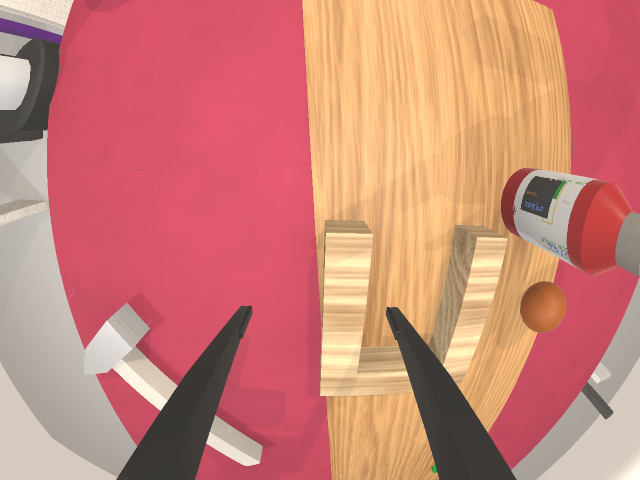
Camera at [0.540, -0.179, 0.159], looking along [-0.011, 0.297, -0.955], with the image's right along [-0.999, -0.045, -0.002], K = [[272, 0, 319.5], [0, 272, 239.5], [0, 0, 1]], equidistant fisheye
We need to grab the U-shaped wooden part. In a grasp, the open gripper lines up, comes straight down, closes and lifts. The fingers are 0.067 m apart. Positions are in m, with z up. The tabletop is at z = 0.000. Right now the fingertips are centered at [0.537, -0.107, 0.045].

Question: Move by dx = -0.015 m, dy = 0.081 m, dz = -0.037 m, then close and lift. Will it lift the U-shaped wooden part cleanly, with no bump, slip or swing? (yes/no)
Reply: no

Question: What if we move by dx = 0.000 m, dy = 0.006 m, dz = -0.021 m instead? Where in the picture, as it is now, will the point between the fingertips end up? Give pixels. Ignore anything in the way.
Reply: [318, 300]

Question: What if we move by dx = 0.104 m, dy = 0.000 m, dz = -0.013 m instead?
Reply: [148, 284]

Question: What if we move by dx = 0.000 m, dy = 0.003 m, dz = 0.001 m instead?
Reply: [318, 317]
